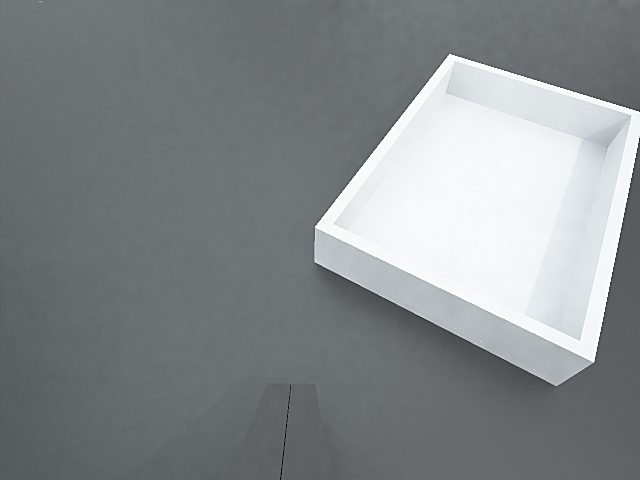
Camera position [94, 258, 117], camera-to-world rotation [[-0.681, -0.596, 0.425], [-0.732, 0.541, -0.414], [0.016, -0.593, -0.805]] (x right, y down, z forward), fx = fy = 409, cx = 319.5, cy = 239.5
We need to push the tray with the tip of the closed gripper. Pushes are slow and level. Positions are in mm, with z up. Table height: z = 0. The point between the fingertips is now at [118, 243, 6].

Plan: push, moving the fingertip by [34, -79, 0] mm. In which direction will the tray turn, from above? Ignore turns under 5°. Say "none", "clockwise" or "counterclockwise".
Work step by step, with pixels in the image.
The push goes from [291, 407] to [393, 188].
In the image, it goes mostly up.
The center of mass is at [487, 189].
The push's line passes left of the center of mass.
Pushing up, left of the center of mass, turns it clockwise.
Answer: clockwise
